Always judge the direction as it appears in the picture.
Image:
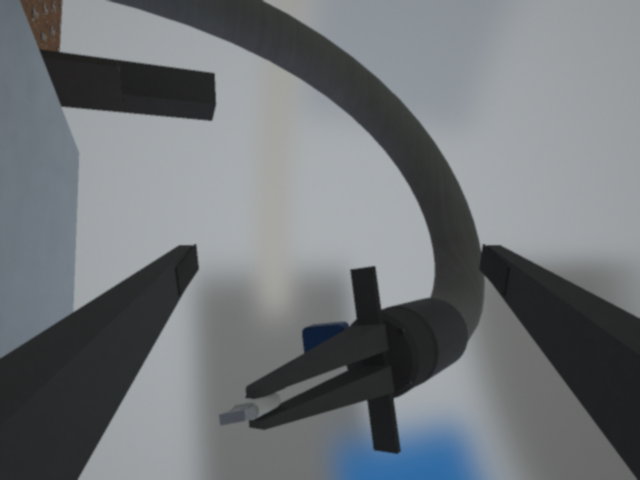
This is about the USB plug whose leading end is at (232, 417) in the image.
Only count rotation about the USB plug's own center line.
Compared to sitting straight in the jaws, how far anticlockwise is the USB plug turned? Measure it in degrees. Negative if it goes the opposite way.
+6.6
